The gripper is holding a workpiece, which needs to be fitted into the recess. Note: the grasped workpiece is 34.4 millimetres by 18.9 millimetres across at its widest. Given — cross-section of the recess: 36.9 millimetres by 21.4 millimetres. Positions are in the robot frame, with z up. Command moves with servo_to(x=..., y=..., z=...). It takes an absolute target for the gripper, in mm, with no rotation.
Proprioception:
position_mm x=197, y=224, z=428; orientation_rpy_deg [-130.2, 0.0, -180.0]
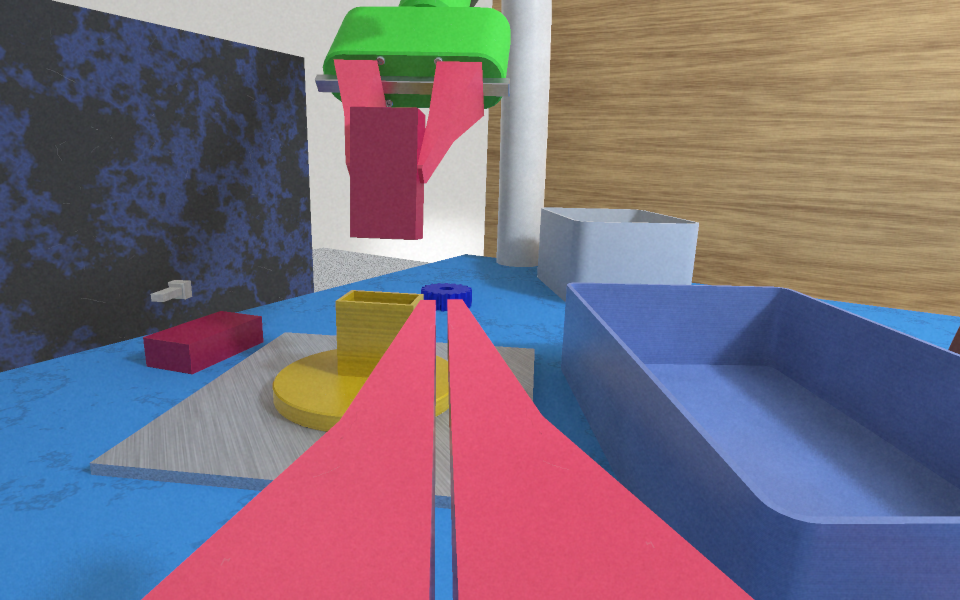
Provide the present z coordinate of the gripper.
428 mm
